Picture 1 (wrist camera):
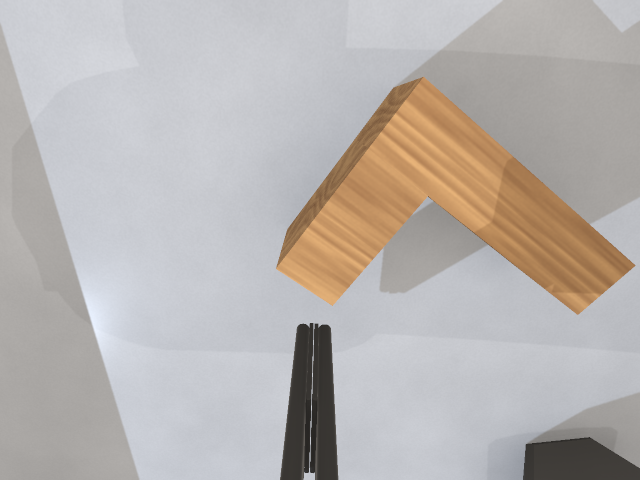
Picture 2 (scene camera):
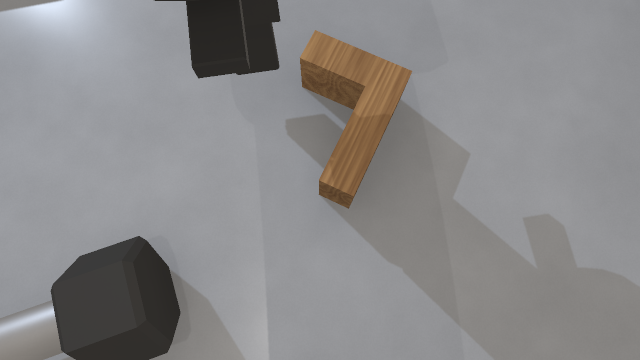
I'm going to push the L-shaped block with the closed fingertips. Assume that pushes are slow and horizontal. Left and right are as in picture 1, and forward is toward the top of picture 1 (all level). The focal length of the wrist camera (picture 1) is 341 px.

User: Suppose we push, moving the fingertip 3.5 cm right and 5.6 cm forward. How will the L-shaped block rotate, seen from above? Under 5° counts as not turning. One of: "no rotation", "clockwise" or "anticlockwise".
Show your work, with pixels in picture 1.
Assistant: The push goes from [313, 354] to [447, 175].
In picture 1, it goes mostly up.
The center of mass is at [434, 202]. Projected to the push's height, it's at [443, 209].
The push's line passes left of the center of mass.
Pushing up, left of the center of mass, turns it clockwise.
Answer: clockwise
